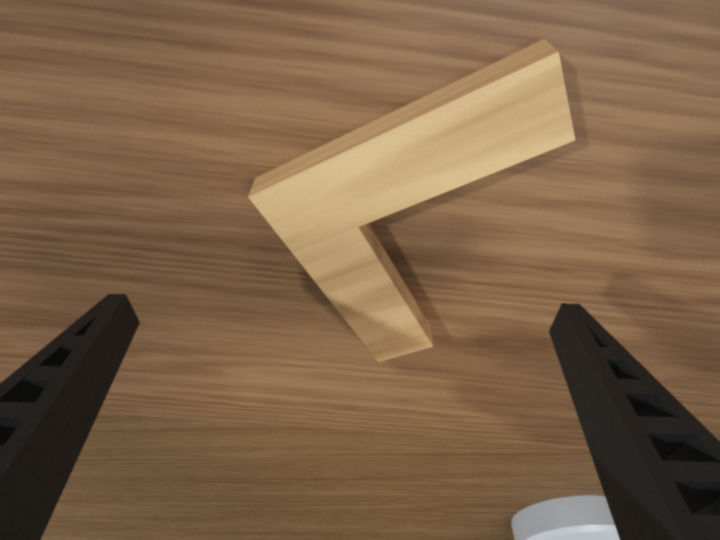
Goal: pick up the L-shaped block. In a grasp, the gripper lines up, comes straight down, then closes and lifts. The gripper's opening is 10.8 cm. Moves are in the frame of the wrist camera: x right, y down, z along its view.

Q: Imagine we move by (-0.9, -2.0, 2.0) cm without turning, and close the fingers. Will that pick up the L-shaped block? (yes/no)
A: no

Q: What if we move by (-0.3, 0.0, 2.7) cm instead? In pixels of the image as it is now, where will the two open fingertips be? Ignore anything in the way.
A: (169, 301) and (508, 308)

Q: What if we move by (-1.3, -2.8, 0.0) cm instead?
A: (84, 201) and (505, 209)
